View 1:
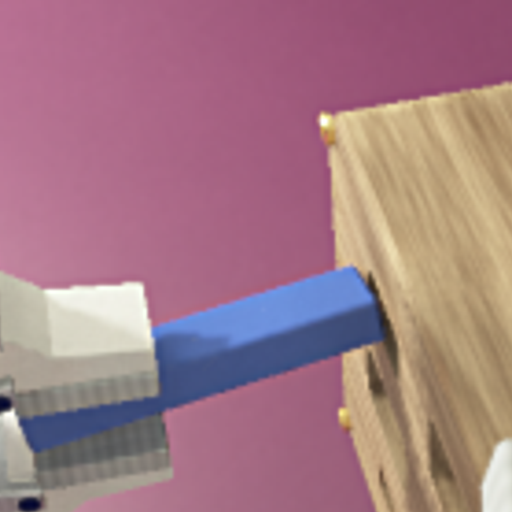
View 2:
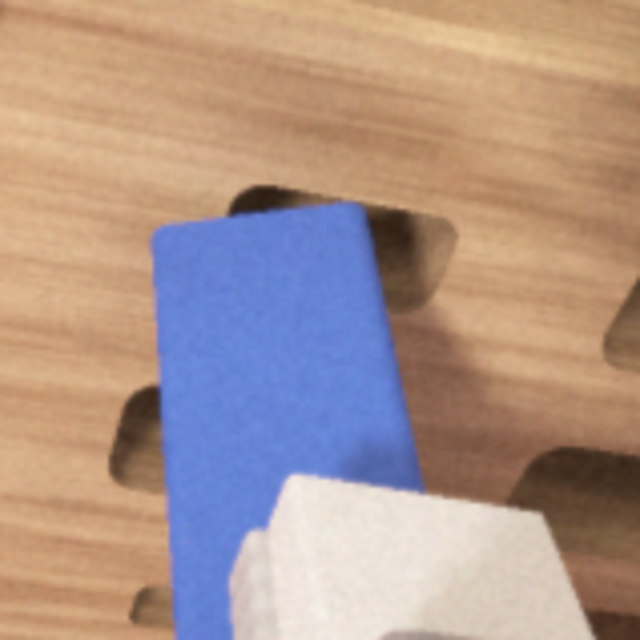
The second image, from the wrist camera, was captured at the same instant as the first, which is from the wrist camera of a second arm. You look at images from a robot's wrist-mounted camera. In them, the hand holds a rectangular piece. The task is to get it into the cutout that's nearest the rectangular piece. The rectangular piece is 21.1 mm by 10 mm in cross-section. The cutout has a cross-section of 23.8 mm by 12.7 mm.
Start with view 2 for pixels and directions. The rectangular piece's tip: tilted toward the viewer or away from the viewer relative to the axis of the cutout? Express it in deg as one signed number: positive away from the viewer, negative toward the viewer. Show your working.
Tip at [259, 245]
20 mm back along its center line: [279, 395]
If it were straight, that would be at [275, 378]
The difference has a component of 18.3 px away from the viewer
At about 8.21 px/mm, that's 18.3 / 8.21 = 2.2 mm
Its tail end leans asin(2.2 / 20) = 6° that way, so its tip points toward the viewer
Answer: -6

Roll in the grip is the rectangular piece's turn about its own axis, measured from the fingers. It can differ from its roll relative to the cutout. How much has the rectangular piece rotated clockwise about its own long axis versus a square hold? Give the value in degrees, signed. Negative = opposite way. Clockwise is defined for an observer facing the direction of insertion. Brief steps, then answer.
Across its tip, its midline runs from [164, 256] to [355, 233]
Square in the fingers, that would run from [166, 231] to [349, 258]
So it's rolled about 20° anticlockwise
Answer: -20

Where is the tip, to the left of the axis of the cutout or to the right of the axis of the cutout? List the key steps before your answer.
Tip at [259, 245], cutout at [335, 251]
Gap along the axis ≈ 0.7 mm
Pushed straight in, it lands at [258, 241]
Its miss has a component of 73.5 px to the left
Scale that way ≈ 10.0 px/mm
Offset = 73.5 / 10.0 = 7.4 mm
Answer: Left

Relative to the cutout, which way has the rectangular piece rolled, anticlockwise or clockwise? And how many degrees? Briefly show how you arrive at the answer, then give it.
Across its tip, its midline runs from [164, 256] to [355, 233]
Matched to the cutout, that would run from [166, 231] to [350, 258]
So it's rolled about 20° anticlockwise
Answer: Anticlockwise, 20°

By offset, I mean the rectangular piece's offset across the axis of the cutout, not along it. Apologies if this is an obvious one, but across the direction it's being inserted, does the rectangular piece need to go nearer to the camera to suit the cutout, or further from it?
further

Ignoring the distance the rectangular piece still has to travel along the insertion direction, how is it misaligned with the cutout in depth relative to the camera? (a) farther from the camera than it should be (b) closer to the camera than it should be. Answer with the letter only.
b
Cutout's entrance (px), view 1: [384, 325]
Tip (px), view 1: [370, 300]
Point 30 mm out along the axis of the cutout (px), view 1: [240, 355]
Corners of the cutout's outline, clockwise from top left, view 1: [368, 264], [399, 344], [400, 387], [369, 307]
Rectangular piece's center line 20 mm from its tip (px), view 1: [279, 329]
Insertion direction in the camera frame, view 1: [0.96, -0.21, 0.19]
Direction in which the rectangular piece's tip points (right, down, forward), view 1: [0.94, -0.31, 0.14]
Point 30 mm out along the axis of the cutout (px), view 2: [374, 462]
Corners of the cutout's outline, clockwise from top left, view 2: [237, 178], [468, 221], [423, 318], [205, 281]
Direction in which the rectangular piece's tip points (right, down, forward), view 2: [-0.05, -0.78, 0.63]
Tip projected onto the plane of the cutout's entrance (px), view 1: [374, 300]

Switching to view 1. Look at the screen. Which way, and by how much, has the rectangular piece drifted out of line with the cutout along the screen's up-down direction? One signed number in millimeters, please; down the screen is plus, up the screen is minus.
-5.5 mm

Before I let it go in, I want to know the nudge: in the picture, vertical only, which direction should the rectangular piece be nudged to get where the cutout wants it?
Down

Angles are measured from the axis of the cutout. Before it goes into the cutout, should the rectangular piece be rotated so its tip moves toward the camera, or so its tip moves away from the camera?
It should be rotated so its tip moves away from the camera.

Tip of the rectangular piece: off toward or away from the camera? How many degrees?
Toward, 2°
